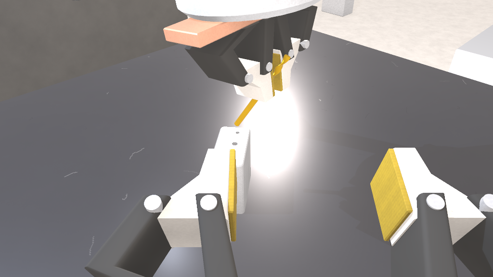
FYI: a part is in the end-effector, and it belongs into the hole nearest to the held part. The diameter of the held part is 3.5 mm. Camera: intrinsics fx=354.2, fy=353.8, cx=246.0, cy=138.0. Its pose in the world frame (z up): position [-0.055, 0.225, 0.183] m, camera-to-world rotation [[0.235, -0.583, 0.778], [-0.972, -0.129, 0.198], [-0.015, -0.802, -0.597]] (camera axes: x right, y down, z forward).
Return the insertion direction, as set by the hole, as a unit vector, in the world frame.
[0.00, 0.00, -1.00]

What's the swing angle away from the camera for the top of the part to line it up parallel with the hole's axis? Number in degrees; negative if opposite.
11

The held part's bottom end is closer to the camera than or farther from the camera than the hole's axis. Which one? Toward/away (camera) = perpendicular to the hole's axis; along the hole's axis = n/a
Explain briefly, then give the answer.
Lower end at x=236, y=124, hole at x=234, y=143
Gap along the axis ≈ 16.2 mm
Pushed straight in, it lands at x=237, y=145
Its miss has a component of 1.5 px closer to the camera
Scale that way ≈ 0.94 px/mm
Offset = 1.5 / 0.94 = 1.6 mm
So: closer

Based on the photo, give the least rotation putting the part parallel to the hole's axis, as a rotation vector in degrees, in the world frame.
[-31, 1, 0]

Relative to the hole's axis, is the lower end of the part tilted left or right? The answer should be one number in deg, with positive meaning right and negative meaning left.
-30

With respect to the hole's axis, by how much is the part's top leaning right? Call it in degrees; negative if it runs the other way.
30
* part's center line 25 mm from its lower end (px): x=256, y=97
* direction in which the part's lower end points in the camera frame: [-0.49, 0.60, 0.63]
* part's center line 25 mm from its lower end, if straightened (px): x=235, y=88
